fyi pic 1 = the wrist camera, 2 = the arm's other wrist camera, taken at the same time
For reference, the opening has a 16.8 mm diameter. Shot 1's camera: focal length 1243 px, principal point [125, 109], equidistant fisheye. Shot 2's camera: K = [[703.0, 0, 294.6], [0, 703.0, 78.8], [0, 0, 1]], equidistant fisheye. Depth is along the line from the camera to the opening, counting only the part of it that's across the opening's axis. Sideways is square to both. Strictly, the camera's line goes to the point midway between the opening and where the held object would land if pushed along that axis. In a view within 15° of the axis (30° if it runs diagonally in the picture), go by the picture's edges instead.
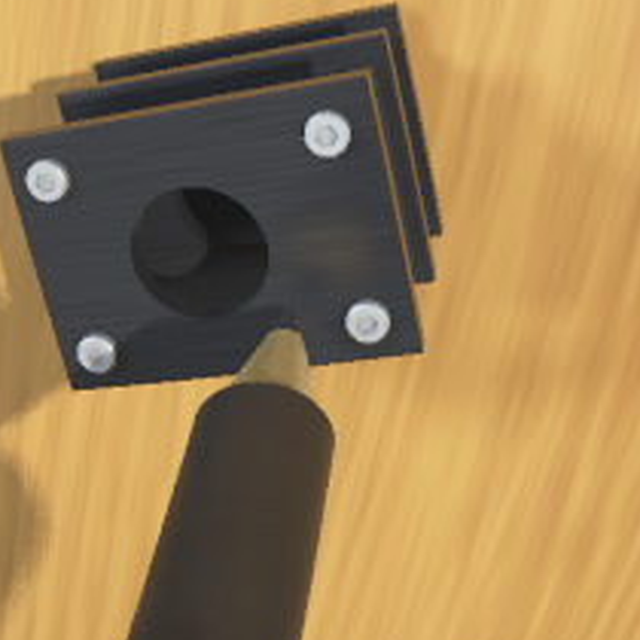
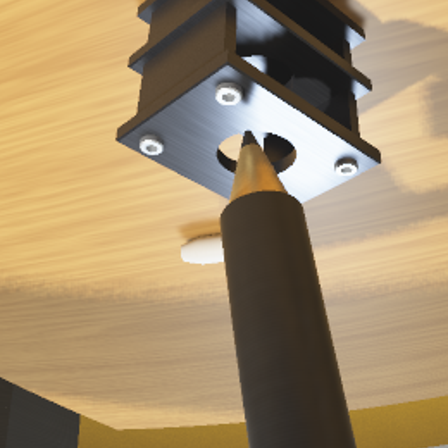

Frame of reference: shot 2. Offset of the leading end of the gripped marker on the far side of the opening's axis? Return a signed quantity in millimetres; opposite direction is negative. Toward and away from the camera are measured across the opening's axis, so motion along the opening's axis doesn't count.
-12.7
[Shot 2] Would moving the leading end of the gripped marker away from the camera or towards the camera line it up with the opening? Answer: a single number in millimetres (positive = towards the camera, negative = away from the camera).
-12.7
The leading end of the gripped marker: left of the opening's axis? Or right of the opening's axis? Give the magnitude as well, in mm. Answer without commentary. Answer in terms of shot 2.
left, 1.8 mm
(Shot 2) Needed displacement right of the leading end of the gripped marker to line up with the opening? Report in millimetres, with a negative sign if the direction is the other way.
1.8
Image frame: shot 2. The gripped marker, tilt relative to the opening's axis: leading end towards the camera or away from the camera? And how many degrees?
away, 8 deg
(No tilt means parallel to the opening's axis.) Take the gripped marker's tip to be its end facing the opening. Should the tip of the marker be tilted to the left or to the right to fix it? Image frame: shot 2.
The tip should be tilted to the right.
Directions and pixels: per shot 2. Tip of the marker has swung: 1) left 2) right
1
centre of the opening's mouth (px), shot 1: [198, 254]
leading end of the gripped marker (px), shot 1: [290, 317]
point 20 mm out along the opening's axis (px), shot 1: [152, 329]
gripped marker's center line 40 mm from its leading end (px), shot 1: [230, 577]
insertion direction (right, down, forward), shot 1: [0.29, -0.28, 0.91]
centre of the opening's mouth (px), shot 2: [256, 155]
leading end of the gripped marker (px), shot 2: [247, 132]
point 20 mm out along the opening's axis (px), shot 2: [256, 240]
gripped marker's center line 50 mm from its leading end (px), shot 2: [288, 372]
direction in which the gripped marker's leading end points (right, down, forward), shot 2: [-0.16, -0.65, 0.74]
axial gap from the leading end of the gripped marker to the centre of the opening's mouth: 3.6 mm
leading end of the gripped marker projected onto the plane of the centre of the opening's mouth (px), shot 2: [248, 117]
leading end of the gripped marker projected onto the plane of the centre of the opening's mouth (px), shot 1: [295, 303]
